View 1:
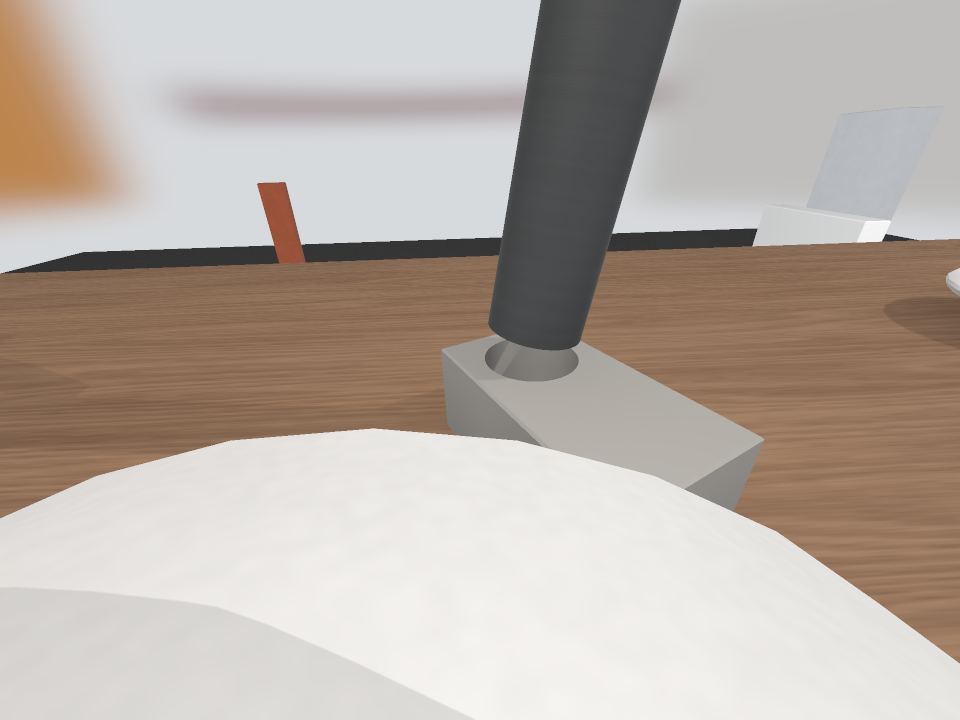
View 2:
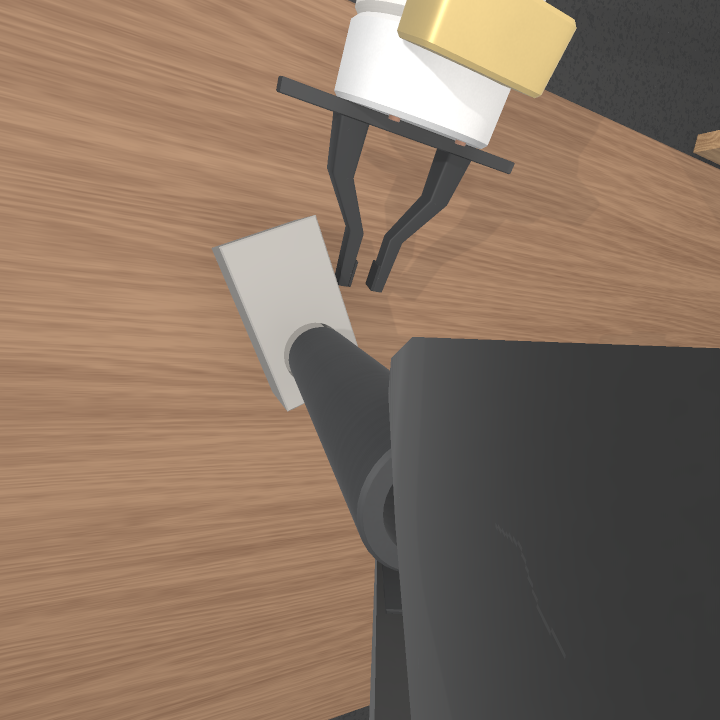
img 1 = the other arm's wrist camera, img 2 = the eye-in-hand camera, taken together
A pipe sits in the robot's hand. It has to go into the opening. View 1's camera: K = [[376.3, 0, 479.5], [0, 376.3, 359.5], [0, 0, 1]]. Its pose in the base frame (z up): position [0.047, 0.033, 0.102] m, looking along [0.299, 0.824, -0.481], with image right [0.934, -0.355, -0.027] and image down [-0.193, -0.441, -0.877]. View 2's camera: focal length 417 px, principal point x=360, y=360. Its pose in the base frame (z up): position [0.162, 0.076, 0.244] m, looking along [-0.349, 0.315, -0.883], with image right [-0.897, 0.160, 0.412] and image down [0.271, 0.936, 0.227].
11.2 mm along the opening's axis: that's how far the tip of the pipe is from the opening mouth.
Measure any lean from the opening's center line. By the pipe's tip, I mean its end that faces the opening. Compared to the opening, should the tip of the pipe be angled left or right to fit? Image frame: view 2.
Left.
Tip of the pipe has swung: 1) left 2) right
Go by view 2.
2
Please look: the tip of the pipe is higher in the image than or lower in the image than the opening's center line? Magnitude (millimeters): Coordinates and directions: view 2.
0 mm
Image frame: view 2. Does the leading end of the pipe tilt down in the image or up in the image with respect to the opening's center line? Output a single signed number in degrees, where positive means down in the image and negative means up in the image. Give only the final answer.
1
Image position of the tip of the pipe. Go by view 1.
x=534, y=328
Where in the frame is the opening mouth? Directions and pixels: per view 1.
x=531, y=357
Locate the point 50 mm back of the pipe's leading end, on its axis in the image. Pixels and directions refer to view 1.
x=570, y=168
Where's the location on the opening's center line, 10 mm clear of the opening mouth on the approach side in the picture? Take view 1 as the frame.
x=532, y=331
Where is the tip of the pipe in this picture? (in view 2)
x=320, y=358
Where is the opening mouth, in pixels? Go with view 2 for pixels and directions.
x=314, y=353
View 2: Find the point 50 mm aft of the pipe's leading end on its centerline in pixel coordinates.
x=341, y=385
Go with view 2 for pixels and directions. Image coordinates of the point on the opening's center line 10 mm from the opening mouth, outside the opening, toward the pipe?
x=320, y=357
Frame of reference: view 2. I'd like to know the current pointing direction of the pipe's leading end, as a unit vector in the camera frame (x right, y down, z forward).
[-0.26, -0.22, 0.94]
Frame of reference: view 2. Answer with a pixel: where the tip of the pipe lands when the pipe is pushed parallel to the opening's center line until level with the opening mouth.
x=313, y=353
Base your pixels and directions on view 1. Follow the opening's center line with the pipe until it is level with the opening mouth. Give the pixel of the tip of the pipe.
x=532, y=356
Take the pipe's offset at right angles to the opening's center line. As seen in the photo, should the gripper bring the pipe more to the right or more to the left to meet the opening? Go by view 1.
It should bring it more to the left.
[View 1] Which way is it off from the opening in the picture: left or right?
Right
